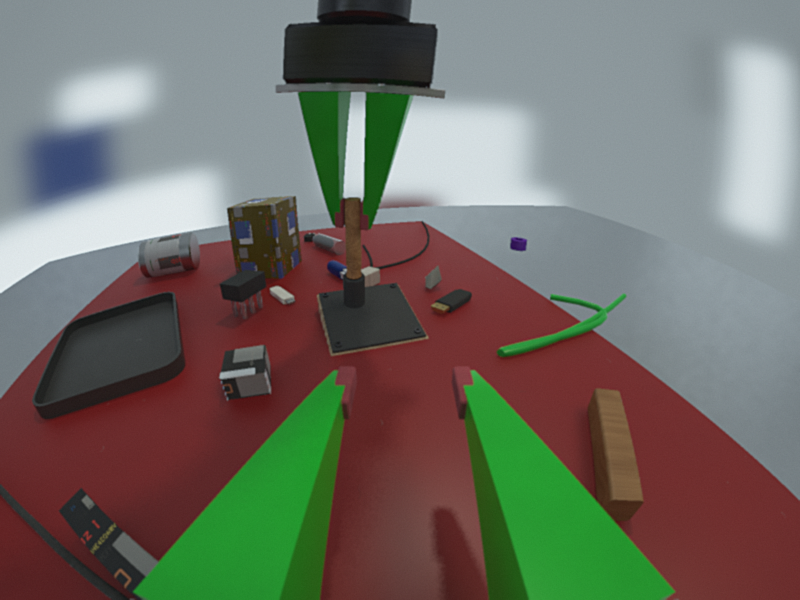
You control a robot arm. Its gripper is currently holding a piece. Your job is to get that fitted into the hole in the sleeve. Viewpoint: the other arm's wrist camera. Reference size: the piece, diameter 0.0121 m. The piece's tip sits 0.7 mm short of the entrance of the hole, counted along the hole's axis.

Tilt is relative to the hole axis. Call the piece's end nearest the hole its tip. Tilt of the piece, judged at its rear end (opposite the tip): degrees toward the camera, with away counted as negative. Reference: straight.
-5°

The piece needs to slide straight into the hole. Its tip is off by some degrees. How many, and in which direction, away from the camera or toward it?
5 degrees, toward the camera.

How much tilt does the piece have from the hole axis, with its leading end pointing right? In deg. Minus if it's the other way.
0

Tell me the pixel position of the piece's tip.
[354, 275]

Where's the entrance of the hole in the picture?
[353, 275]

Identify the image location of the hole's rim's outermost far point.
[353, 271]

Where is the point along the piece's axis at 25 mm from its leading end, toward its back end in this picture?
[353, 246]

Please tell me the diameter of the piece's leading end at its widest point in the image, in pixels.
15

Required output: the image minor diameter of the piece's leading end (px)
7

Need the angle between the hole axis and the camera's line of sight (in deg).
58

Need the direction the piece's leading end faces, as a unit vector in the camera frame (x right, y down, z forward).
[-0.05, 0.86, 0.52]

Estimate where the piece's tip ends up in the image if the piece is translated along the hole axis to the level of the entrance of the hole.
[354, 276]

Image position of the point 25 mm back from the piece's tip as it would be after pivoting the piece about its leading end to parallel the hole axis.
[353, 247]
